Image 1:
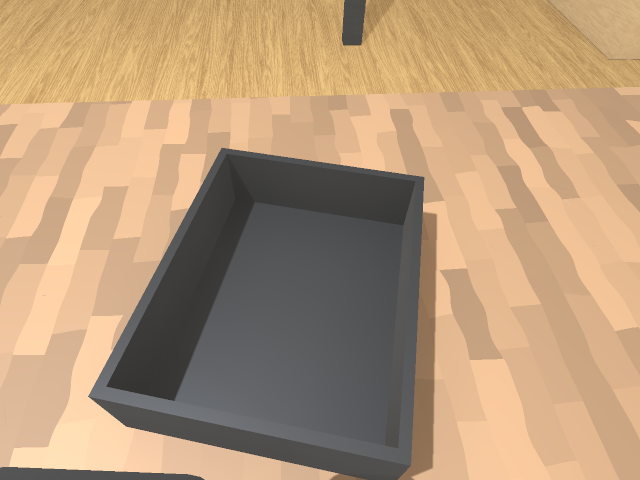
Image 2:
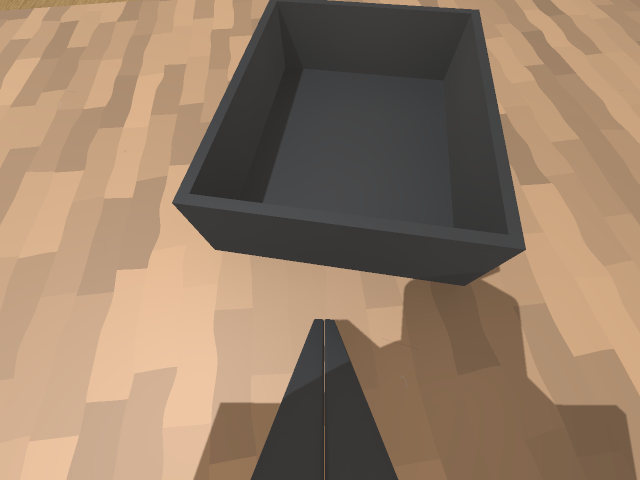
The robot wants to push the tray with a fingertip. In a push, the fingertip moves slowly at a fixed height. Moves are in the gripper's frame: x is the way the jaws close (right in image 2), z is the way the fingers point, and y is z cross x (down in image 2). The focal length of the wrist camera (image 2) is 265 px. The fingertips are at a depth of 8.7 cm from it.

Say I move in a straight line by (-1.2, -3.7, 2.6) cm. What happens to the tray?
It slides, and turns clockwise by about 10° (seen from above).

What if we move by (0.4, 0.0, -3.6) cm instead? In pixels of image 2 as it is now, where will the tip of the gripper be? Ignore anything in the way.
(343, 435)
